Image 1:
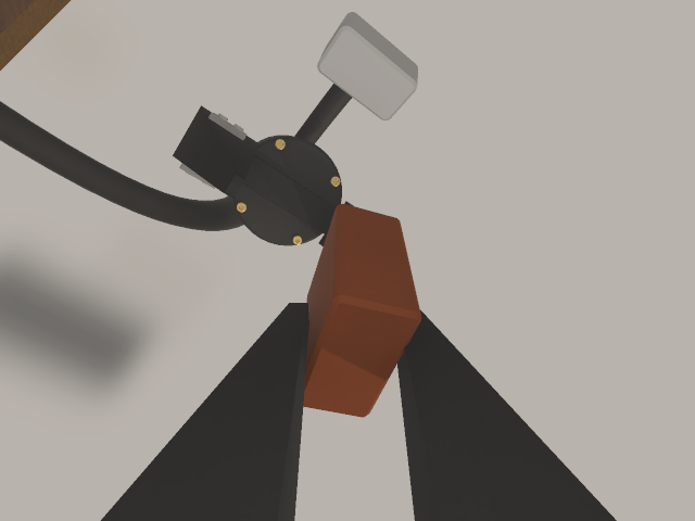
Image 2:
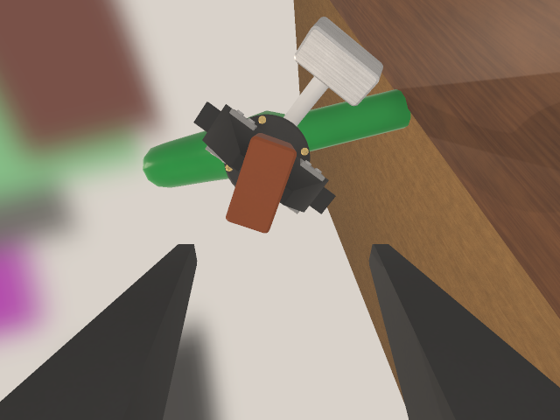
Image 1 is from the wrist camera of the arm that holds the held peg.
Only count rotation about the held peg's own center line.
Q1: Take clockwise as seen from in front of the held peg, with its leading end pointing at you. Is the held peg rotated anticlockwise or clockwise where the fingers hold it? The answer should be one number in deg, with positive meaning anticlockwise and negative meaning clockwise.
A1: +17

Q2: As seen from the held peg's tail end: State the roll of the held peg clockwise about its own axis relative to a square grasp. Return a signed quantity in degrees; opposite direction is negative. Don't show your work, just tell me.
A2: +17

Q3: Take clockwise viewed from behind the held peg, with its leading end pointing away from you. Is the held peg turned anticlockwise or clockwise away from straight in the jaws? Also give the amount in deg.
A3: clockwise, 17°
